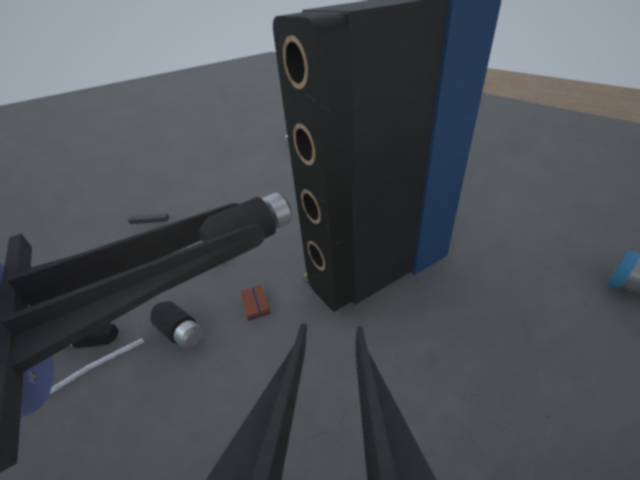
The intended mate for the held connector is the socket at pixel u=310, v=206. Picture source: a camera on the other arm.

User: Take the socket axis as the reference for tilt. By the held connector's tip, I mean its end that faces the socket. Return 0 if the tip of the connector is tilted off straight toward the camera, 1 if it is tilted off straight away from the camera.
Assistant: 1
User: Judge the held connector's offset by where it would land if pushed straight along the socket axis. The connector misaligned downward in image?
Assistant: No
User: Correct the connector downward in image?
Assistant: Yes
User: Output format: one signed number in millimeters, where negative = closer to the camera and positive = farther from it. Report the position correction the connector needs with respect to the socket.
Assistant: 25
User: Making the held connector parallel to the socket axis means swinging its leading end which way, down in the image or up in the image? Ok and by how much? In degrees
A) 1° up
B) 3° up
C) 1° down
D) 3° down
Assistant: D
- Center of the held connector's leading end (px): (285, 206)
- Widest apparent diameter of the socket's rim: 29 px
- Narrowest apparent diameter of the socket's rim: 12 px
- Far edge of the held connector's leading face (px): (281, 208)
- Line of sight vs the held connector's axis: 65°
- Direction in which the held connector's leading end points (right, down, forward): [0.77, -0.43, 0.47]
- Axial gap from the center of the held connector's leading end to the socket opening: 26 mm
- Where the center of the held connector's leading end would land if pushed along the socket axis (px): (322, 191)
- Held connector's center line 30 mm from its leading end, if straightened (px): (236, 226)
